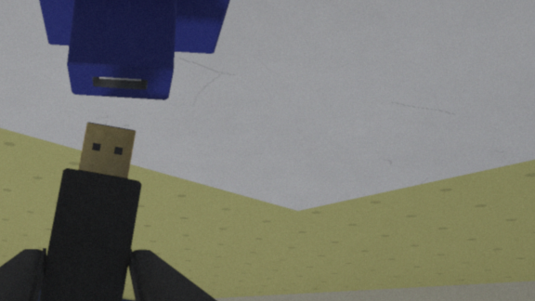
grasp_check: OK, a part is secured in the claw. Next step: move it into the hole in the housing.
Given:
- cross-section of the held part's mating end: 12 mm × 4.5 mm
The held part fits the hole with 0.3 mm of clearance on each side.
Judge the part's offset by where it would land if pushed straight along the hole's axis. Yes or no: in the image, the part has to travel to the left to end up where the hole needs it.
No

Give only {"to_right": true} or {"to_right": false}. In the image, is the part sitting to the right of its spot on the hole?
{"to_right": false}

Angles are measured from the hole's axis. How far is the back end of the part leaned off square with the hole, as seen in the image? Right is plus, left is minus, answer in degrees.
-6°

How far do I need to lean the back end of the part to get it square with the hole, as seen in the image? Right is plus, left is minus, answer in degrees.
6°

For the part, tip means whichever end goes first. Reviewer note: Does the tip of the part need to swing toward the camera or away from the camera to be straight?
The tip needs to swing 10° away from the camera.

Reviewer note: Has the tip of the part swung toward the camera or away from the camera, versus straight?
The tip has swung 10° toward the camera.

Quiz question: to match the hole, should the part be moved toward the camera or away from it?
Toward it

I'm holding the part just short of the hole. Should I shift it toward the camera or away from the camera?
I should shift it toward the camera.
